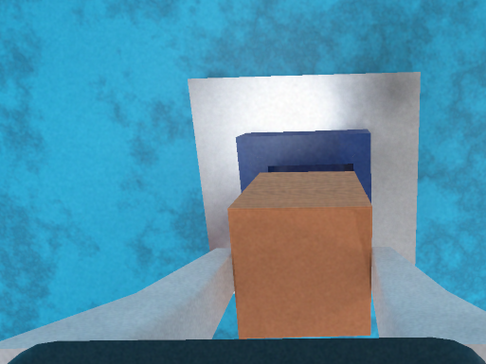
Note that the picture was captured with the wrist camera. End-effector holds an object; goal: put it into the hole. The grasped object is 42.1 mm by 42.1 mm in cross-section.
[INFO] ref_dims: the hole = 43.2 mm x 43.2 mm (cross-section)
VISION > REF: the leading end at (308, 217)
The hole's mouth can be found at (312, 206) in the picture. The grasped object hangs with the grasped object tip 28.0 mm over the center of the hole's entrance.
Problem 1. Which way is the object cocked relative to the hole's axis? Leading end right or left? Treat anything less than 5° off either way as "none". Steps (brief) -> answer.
Leading end at (308, 217)
50 mm back along its center line: (305, 248)
If it were straight, that would be at (301, 250)
The difference has a component of 4.6 px right
At about 2.74 px/mm, that's 4.6 / 2.74 = 1.7 mm
Its rear end leans asin(1.7 / 50) = 2° that way, so its leading end points left
So: none

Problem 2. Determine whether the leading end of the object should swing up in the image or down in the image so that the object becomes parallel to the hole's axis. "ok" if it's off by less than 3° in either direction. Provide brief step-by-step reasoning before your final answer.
Leading end at (308, 217)
50 mm back along its center line: (305, 248)
If it were straight, that would be at (301, 250)
The difference has a component of 2.5 px up in the image
At about 2.61 px/mm, that's 2.5 / 2.61 = 1.0 mm
Its rear end leans asin(1.0 / 50) = 1° that way, so its leading end points down in the image
So: ok
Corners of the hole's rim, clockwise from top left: (267, 166), (353, 163), (355, 245), (274, 247)
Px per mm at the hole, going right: 1.9
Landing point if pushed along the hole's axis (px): (311, 204)
